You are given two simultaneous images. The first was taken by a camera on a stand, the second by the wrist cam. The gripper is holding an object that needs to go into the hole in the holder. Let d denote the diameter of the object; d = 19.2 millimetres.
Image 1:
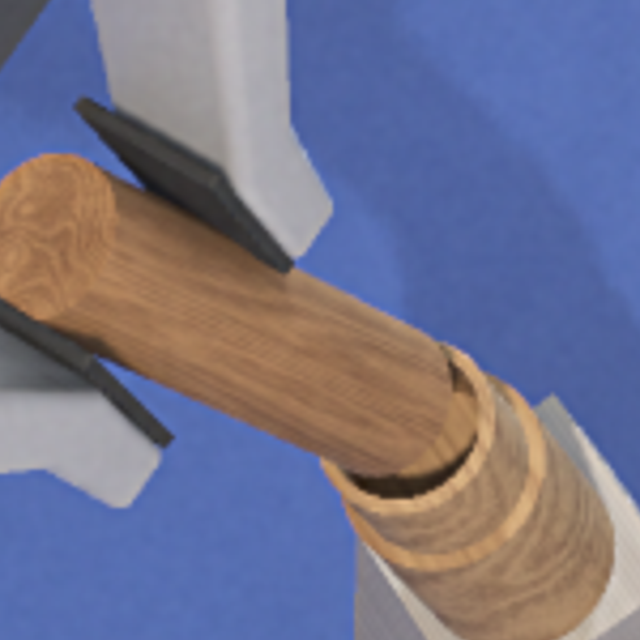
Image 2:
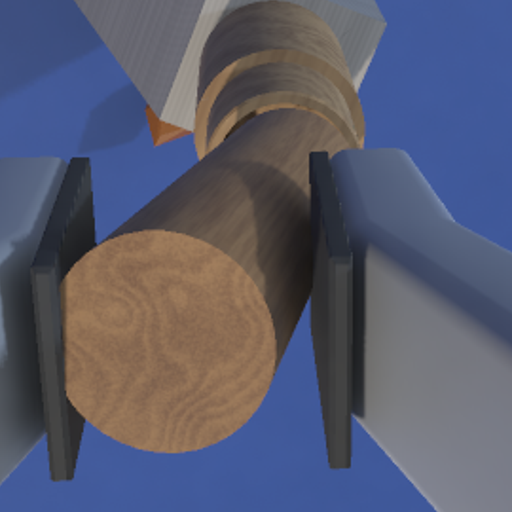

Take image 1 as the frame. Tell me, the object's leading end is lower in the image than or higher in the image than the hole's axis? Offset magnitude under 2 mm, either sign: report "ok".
ok
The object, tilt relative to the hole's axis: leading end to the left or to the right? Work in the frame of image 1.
Right
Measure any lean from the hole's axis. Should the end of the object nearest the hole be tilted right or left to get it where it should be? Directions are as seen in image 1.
left
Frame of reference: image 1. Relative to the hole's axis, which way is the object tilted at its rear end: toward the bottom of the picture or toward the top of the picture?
Down
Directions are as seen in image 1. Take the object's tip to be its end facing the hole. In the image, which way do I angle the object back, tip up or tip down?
Tip down
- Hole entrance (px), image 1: [404, 424]
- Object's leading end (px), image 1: [384, 400]
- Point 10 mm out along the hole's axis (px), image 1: [380, 396]
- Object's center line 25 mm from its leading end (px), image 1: [274, 347]
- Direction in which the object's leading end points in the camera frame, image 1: [0.52, 0.29, 0.80]
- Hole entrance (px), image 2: [284, 167]
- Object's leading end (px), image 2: [289, 175]
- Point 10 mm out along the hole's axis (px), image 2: [287, 192]
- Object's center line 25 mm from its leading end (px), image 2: [258, 215]
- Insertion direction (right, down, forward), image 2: [-0.08, -0.35, 0.93]
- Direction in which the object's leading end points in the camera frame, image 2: [0.12, -0.19, 0.97]
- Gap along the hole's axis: 6.2 mm
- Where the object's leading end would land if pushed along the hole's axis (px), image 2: [287, 160]
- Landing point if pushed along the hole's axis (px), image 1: [399, 417]
